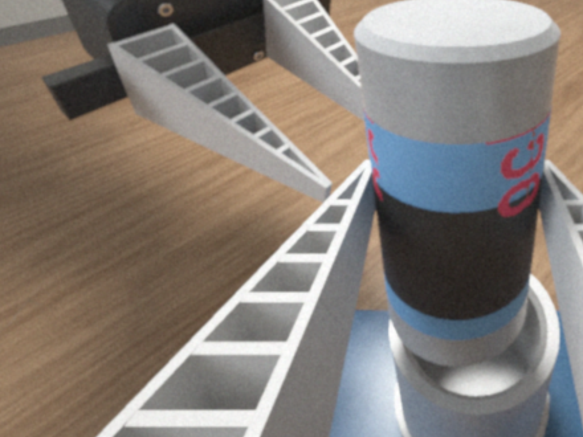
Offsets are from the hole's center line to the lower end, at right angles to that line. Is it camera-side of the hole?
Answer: Yes.

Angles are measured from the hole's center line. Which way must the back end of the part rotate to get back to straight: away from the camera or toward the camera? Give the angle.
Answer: Toward the camera, 4°

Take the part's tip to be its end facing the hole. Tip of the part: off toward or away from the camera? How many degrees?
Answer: Toward, 4°

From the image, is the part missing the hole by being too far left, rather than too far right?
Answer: Yes

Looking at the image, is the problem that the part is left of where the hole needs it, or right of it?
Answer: It's left of it.

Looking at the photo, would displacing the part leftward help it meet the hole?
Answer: No
